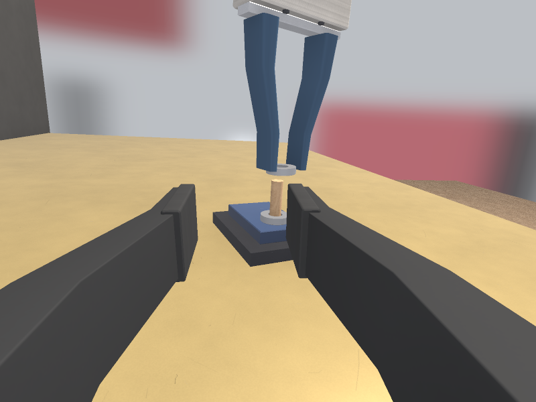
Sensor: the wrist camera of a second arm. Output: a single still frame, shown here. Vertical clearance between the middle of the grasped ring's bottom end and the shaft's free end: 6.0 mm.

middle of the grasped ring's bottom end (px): x=280, y=172
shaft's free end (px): x=277, y=180
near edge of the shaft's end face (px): x=277, y=181
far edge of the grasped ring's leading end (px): x=280, y=170
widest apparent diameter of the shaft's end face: 12 px
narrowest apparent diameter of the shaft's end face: 2 px
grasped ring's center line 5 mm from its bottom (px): x=281, y=166
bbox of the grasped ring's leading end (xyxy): [265, 170, 295, 176]
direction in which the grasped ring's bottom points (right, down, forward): [-0.03, 0.96, 0.29]
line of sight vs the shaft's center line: 79°
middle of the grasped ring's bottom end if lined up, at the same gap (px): x=277, y=173
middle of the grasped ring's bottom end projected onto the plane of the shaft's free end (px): x=280, y=179
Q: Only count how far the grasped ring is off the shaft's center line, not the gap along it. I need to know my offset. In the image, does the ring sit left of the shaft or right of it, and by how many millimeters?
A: Right of it, 2.4 mm
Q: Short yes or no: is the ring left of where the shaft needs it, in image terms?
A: No
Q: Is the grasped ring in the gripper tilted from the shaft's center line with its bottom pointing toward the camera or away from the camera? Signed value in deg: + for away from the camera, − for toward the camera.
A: +1
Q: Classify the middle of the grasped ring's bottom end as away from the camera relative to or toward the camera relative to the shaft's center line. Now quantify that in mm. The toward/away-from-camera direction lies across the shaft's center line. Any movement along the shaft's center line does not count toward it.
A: Hard to tell from this view: somewhere between 1.0 mm toward and 17.0 mm away. I'd look again from closer, or from another side.
